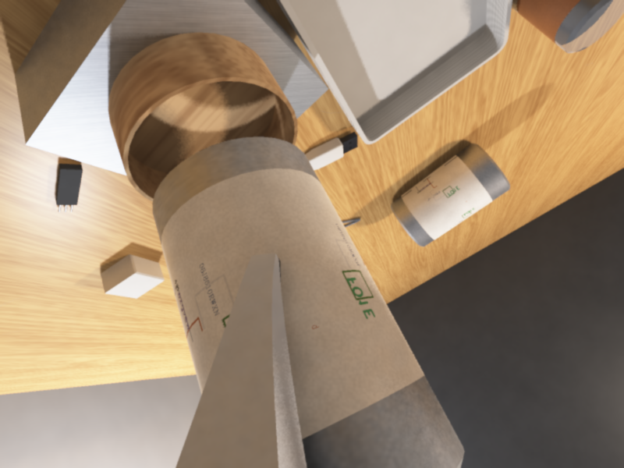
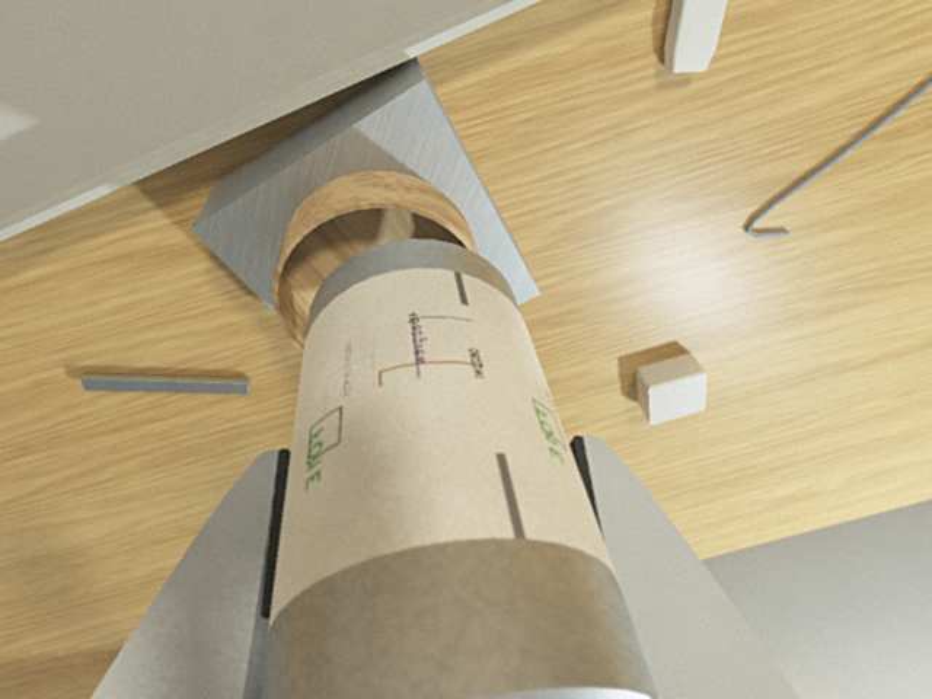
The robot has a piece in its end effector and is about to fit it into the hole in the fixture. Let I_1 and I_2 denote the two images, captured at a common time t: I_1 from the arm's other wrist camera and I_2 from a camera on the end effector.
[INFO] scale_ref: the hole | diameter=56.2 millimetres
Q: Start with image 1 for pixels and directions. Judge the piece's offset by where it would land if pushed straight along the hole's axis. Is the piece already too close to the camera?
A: No

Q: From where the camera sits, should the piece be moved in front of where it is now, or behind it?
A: in front

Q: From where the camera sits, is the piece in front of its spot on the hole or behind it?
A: behind

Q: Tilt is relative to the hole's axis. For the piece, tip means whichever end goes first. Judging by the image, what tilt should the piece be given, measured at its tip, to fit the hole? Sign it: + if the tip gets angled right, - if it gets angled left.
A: -2°

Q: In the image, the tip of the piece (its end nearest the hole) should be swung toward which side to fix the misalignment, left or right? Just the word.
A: left

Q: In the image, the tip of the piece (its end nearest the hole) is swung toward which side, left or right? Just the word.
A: right
